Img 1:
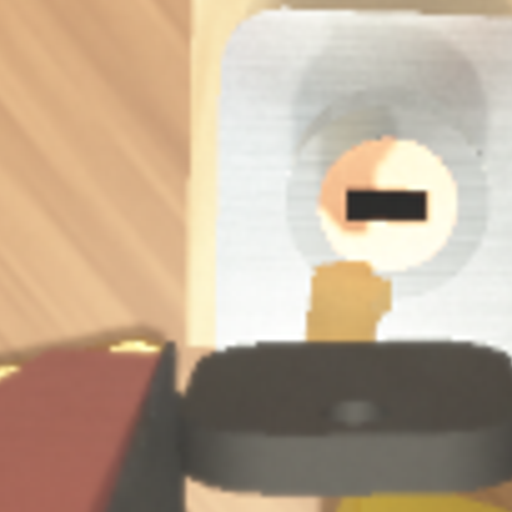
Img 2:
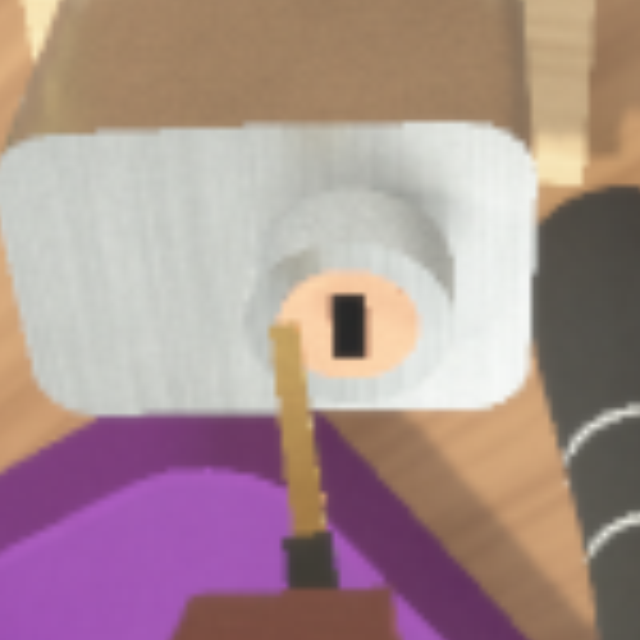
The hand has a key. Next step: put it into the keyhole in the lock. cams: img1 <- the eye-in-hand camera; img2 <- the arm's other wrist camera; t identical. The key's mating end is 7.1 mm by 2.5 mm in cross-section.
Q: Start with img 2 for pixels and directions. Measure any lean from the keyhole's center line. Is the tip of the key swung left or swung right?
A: It's swung left.

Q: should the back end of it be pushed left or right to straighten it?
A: left

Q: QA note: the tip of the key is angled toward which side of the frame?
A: Left

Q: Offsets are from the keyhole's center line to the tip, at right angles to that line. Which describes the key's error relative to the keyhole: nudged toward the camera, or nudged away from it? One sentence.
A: It's nudged toward the camera.

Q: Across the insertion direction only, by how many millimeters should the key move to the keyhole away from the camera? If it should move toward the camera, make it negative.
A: +2.3 mm

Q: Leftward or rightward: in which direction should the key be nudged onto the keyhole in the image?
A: Rightward

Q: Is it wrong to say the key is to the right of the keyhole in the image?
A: Yes

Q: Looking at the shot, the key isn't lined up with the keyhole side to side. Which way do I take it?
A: Right
